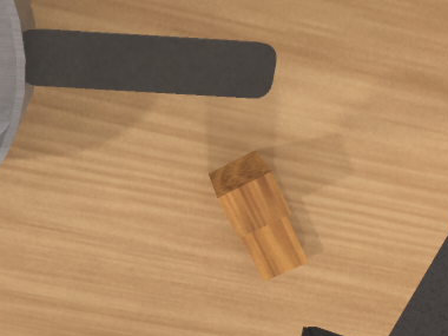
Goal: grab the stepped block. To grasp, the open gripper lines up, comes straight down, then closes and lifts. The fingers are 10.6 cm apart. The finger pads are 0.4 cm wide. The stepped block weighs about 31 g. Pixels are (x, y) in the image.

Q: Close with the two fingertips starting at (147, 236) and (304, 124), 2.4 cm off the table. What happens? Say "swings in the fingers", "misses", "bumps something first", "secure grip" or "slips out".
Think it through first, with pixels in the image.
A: Way in: clear.
The fingers overlap it by 1.5 cm from their tips.
Width at the pads: 2.9 cm
Once gripped, the pads press on it about 15° from head-on.
Weight: about 31 g
Center of mass: (255, 209), 2.9 cm horizontally from the middle of where it's gripped
The pads can hold that.
Answer: secure grip
